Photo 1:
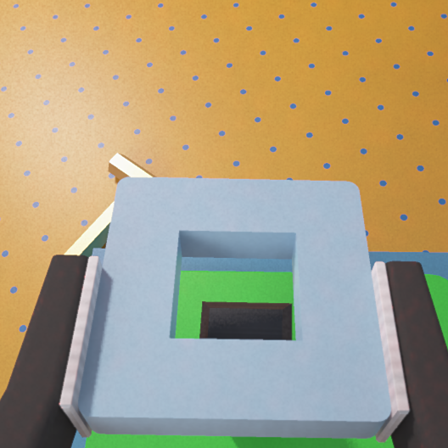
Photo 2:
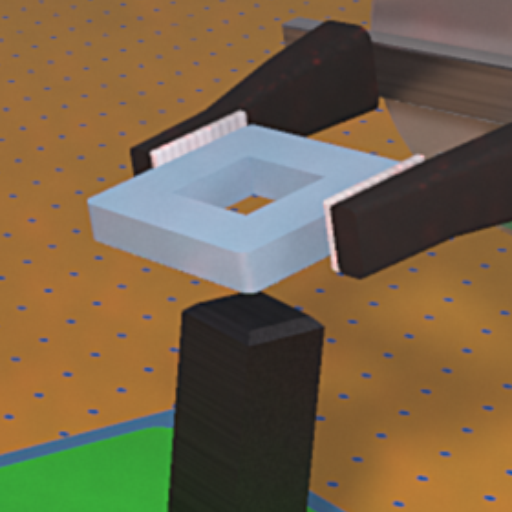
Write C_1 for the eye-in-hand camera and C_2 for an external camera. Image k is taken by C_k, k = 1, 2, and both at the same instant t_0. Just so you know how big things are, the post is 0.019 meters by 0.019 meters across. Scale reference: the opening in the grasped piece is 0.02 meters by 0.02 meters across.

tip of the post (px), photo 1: [244, 344]
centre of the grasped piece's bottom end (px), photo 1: [236, 306]
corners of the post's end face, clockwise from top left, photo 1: [209, 307], [282, 309], [281, 384], [204, 381]
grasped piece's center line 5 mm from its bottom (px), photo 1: [236, 292]
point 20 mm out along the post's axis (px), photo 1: [235, 315]
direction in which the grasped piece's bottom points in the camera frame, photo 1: [-0.02, 0.59, 0.81]
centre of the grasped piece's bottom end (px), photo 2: [253, 224]
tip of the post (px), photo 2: [253, 309]
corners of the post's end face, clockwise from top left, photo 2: [197, 302], [256, 288], [310, 315], [250, 330]
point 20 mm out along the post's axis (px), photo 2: [261, 213]
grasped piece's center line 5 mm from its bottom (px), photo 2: [249, 200]
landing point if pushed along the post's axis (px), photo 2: [245, 311]
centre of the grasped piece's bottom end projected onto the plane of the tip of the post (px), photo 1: [243, 334]
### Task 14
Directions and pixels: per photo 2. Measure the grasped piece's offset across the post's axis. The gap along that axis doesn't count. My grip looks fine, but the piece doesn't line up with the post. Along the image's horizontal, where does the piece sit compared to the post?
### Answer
To the left of it.
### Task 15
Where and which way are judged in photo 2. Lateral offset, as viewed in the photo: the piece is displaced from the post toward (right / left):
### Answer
Left
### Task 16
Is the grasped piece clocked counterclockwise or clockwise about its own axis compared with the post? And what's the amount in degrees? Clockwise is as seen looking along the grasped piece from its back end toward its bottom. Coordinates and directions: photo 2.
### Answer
counterclockwise, 2°
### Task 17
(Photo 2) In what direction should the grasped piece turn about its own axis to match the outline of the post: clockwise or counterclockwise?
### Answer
clockwise
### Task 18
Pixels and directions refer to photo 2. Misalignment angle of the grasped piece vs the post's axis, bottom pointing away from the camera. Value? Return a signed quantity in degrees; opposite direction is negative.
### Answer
4
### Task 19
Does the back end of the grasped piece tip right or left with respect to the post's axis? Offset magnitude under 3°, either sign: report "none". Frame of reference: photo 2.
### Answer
left
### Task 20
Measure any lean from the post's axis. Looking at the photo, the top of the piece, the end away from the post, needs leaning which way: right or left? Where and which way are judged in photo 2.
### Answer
right
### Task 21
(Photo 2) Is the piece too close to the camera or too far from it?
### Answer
Too close
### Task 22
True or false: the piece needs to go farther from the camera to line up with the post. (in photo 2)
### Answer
True
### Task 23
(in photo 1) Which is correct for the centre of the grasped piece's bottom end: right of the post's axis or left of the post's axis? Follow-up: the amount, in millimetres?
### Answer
left, 0.1 mm
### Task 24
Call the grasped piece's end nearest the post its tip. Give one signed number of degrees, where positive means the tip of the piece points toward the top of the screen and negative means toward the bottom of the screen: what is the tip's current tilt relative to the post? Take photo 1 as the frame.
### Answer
-11
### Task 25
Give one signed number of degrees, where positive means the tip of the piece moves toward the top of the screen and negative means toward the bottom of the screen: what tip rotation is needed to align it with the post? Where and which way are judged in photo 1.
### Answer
11
